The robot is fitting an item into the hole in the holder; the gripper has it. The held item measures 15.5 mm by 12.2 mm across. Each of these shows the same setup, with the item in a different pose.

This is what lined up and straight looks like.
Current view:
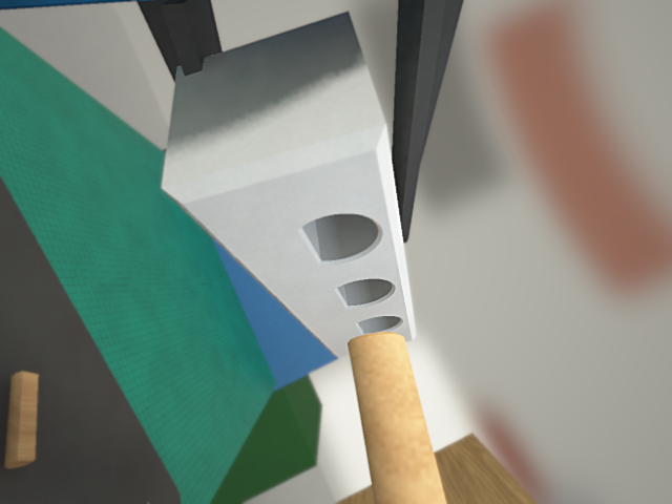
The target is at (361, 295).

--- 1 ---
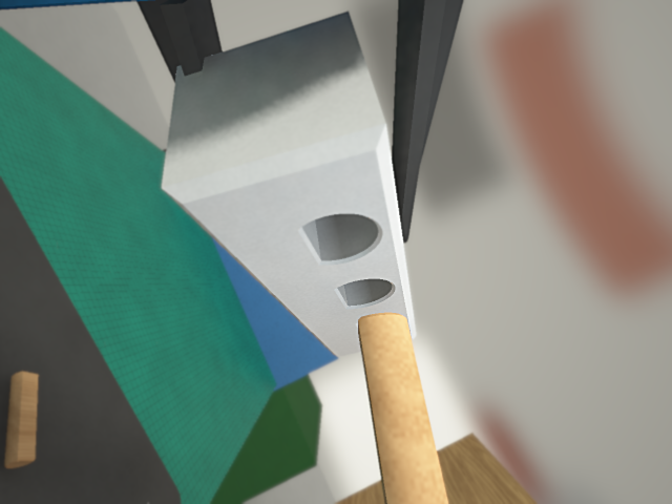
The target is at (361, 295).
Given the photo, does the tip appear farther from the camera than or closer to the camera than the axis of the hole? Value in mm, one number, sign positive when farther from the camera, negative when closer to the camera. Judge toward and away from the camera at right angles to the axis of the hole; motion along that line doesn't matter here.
4.1

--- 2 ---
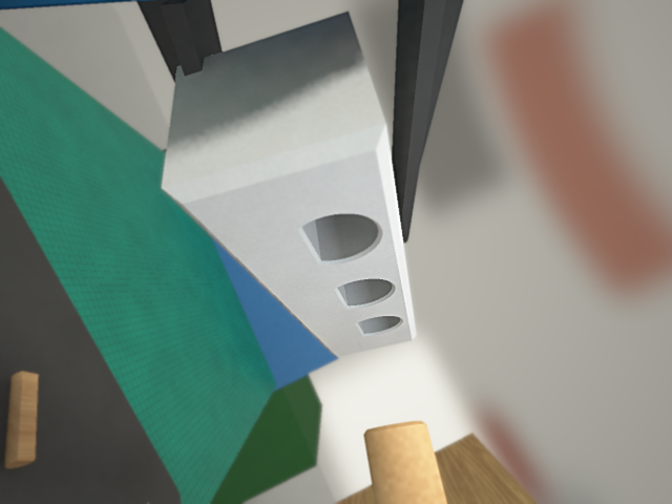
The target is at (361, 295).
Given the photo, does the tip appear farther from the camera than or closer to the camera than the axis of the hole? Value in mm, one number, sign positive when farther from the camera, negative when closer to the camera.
-0.2

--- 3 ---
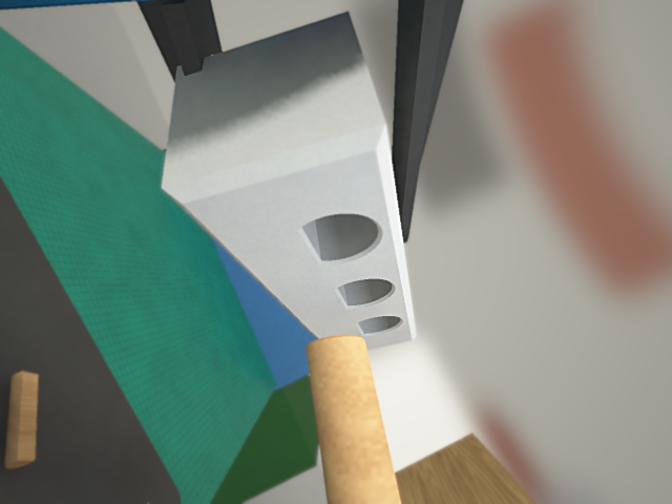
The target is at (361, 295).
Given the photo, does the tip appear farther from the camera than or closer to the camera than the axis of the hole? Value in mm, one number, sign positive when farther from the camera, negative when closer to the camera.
1.4

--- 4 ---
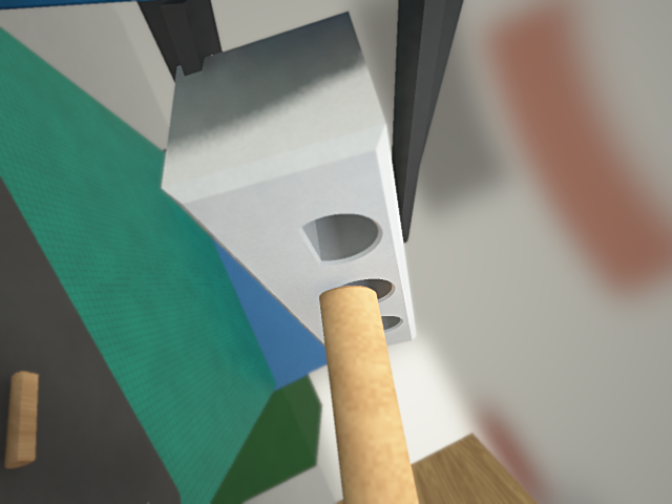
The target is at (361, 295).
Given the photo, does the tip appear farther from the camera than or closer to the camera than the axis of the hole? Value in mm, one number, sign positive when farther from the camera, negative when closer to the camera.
-2.2

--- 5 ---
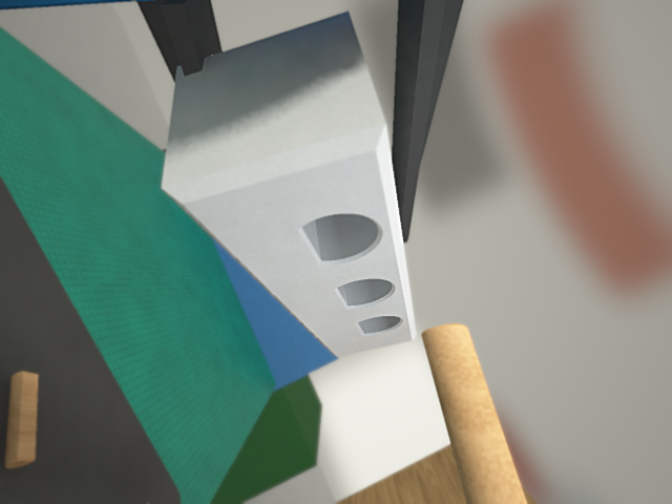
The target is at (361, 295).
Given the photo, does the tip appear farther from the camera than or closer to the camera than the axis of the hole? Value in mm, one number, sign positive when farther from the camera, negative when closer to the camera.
25.5

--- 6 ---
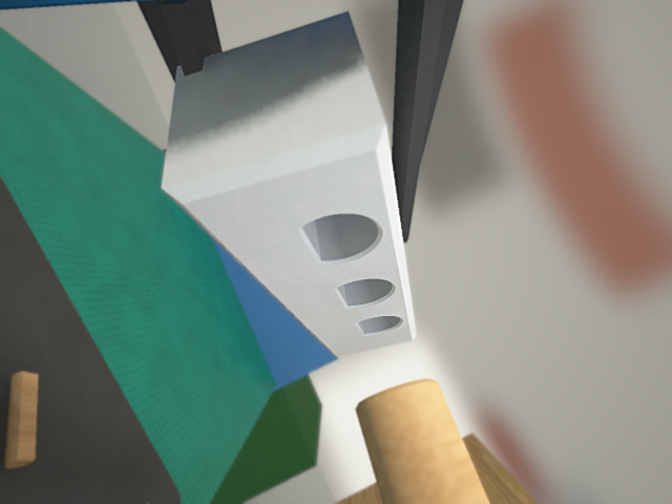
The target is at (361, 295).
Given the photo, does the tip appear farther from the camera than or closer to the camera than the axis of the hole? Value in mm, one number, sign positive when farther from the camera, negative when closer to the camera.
-16.6

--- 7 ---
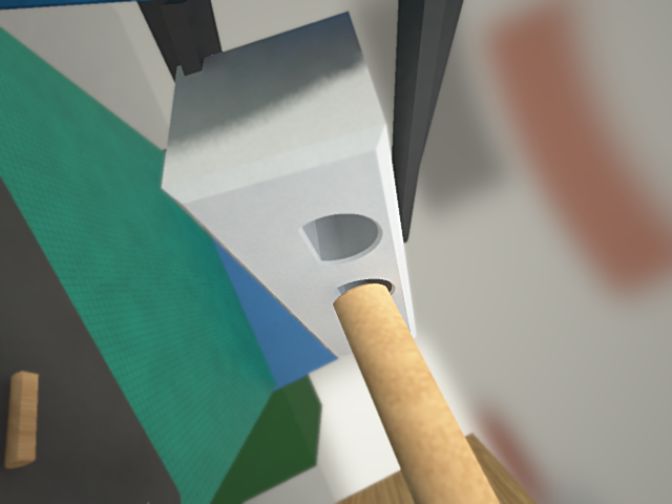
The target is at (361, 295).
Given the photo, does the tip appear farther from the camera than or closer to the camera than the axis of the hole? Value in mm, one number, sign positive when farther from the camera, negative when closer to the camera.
-1.2
